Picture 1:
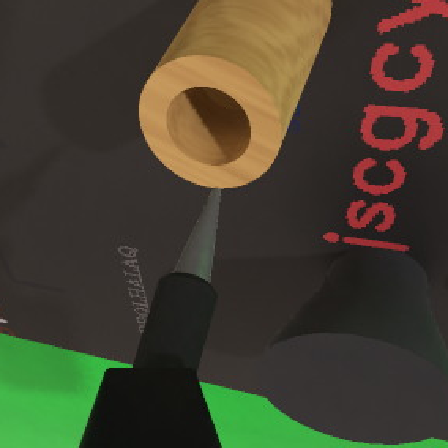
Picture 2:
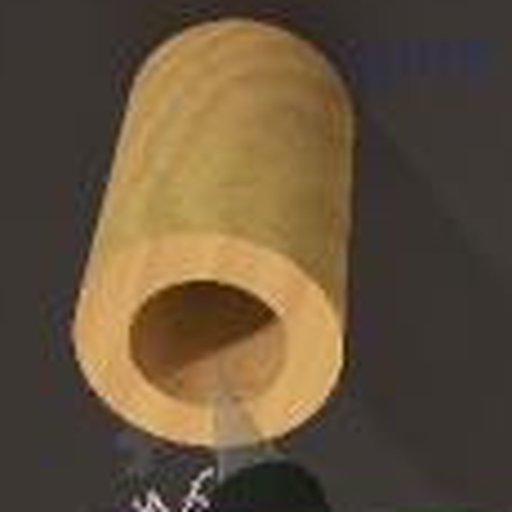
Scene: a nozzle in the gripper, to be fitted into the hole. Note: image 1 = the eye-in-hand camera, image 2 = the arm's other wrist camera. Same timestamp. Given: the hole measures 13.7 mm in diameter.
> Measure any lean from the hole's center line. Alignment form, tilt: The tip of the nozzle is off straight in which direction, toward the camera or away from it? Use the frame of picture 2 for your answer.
The tip is off straight by 6.0° away from the camera.
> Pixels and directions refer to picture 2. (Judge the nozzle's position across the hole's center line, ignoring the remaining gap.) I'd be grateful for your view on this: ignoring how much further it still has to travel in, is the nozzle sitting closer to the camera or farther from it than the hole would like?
closer
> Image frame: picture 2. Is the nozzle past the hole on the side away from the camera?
No
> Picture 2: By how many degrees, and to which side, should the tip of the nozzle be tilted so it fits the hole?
16.4° to the right
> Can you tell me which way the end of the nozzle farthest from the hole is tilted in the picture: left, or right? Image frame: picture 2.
Right
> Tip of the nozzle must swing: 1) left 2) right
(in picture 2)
2
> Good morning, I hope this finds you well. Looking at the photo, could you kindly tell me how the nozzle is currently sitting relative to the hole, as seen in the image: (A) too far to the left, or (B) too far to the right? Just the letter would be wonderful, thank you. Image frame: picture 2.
B
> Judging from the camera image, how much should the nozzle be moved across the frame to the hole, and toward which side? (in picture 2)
1.0 mm toward the left
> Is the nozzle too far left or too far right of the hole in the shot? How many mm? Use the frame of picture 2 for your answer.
Right, 1.0 mm
